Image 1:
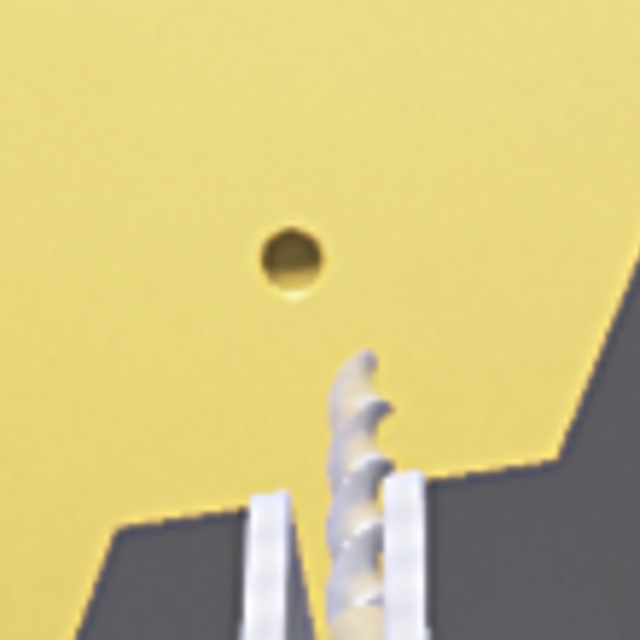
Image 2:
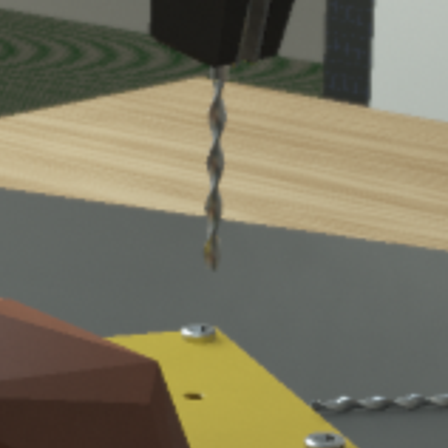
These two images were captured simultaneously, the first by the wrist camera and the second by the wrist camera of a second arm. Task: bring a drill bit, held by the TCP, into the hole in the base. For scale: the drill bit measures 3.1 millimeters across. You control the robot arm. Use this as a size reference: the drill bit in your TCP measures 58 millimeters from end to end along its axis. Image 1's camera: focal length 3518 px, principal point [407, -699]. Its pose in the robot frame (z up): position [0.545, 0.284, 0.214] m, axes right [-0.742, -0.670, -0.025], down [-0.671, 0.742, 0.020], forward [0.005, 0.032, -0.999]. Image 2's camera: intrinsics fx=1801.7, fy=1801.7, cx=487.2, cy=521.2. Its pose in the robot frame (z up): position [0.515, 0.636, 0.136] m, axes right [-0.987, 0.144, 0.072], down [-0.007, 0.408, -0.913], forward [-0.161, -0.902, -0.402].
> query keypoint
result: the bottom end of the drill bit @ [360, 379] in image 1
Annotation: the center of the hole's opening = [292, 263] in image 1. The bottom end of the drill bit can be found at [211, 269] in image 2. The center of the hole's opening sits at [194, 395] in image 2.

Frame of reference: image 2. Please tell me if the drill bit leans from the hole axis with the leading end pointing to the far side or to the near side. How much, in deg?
Near side, 2°

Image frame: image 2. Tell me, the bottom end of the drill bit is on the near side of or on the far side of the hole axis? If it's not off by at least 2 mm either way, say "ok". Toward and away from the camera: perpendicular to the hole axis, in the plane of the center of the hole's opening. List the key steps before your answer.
Image 2: leading end at [211, 269], hole at [194, 395]
Image 1: leading end at [360, 379], hole at [292, 263]
Let g be the gap along the axis, d the offset away from image 2's camera, and s the offset to the right in image 2
s ≈ 2.7 mm
In image 2 it looks 22.1 mm out along the axis: 0.94 g + 0.34 d = 22.1
In image 1 it looks 4.6 mm out along the axis: 0.29 g - 0.82 d + 0.5 s = 4.6
Solving: g = 22.1 mm, d = 3.9 mm
Final answer: Far side

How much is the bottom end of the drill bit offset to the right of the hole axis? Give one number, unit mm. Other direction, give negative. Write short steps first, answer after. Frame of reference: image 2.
Leading end at [211, 269], hole at [194, 395]
Gap along the axis ≈ 22.1 mm
Pushed straight in, it lands at [210, 388]
Its miss has a component of 15.7 px right
Scale that way ≈ 5.7 px/mm
Offset = 15.7 / 5.7 = 2.8 mm
Final answer: 2.8
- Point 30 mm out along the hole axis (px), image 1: [254, 454]
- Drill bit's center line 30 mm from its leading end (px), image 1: [364, 620]
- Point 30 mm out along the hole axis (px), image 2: [195, 229]
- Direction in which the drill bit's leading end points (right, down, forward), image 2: [-0.09, 0.93, 0.37]
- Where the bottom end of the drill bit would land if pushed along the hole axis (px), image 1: [376, 246]
